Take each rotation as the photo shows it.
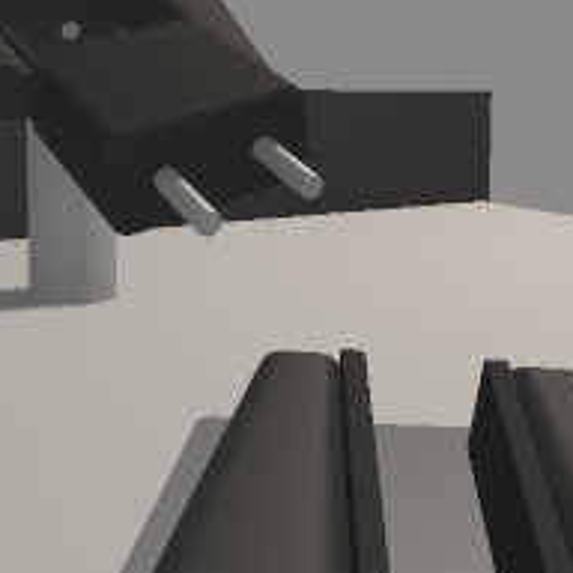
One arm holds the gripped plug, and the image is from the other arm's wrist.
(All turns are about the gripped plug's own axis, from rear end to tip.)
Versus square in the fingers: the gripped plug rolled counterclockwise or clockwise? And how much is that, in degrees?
16° counterclockwise

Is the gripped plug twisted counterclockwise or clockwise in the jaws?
counterclockwise
